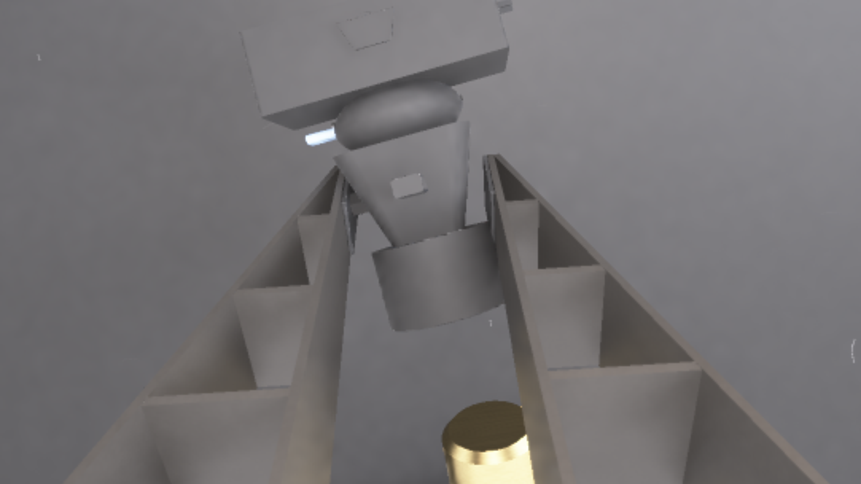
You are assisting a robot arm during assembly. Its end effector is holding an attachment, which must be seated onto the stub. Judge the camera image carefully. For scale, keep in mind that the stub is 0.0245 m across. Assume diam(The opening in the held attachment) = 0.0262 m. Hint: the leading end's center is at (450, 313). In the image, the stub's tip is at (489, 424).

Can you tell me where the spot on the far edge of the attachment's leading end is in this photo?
(451, 304)
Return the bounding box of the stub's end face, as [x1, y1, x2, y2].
[448, 400, 530, 451]
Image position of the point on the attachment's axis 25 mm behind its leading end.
(423, 211)
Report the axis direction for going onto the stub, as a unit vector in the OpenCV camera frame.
[0.17, 0.96, 0.22]
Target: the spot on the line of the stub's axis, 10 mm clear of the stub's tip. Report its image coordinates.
(482, 388)
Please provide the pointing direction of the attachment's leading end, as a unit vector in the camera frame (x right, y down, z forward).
[0.26, 0.96, -0.08]
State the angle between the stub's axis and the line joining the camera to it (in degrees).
56 degrees
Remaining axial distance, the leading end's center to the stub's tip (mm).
31 mm
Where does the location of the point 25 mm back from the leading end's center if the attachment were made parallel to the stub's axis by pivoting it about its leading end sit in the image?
(432, 213)
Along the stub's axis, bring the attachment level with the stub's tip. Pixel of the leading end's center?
(471, 428)
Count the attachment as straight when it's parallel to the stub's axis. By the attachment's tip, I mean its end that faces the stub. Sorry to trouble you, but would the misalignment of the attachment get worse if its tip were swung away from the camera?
No
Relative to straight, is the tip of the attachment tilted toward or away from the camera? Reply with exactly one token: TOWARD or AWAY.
TOWARD
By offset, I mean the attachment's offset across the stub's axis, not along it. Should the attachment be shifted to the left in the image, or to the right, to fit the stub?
It should be shifted to the right.
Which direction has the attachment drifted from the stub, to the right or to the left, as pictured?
It has drifted to the left.
